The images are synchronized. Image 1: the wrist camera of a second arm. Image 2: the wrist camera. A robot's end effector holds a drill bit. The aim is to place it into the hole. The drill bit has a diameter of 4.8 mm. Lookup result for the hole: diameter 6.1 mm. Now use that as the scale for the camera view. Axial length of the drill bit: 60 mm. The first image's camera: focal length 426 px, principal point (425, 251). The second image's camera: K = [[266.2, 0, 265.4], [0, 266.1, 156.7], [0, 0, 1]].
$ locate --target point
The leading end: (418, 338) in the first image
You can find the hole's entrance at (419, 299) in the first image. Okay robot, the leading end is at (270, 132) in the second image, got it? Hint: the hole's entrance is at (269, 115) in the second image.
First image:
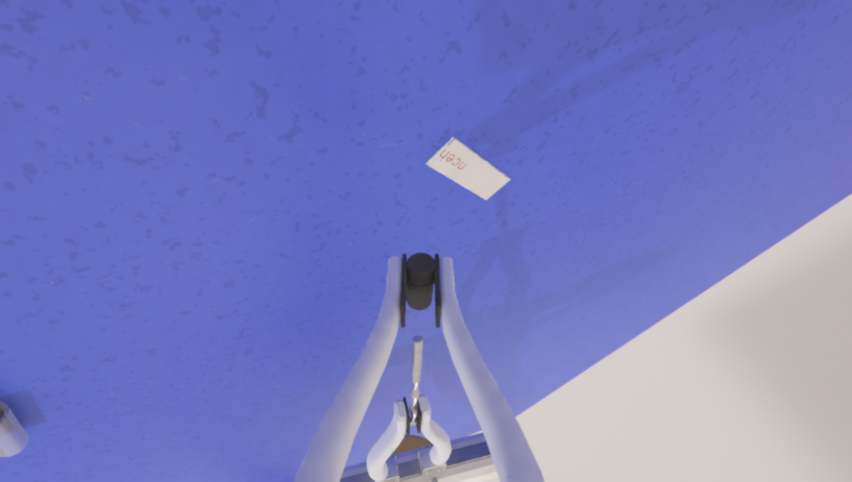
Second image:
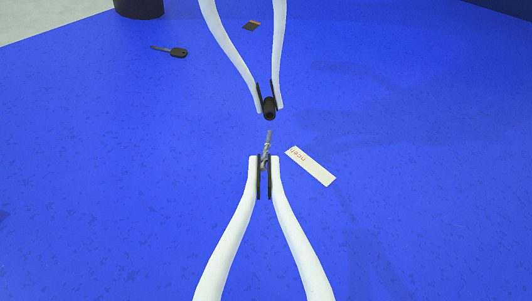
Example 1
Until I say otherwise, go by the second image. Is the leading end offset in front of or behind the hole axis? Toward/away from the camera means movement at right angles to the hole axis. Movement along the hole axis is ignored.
in front

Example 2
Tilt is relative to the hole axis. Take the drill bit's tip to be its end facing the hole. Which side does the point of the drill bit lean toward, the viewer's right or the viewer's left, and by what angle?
The viewer's right, 5°

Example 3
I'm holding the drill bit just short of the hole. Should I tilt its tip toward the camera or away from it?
Toward the camera.

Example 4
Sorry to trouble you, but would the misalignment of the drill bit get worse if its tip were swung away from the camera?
Yes
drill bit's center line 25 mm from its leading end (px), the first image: (415, 377)
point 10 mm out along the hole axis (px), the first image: (418, 313)
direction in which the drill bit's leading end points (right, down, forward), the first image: [0.06, -0.85, -0.53]
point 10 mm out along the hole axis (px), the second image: (269, 122)
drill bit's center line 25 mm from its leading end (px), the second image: (267, 145)
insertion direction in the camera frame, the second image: [-0.01, -0.68, 0.73]
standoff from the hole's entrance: 27 mm
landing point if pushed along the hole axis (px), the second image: (269, 113)
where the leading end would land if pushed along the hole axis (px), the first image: (420, 305)
